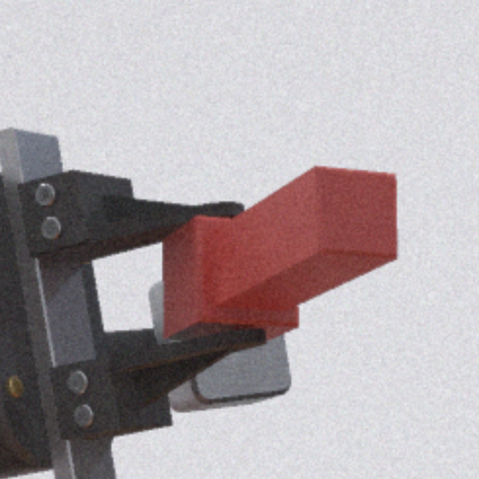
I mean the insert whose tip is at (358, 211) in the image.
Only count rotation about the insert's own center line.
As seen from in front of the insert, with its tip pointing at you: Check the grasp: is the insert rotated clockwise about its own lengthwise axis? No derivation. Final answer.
Yes

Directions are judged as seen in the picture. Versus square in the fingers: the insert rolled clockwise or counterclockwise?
Clockwise

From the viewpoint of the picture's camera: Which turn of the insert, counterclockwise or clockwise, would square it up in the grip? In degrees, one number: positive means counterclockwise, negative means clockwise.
9
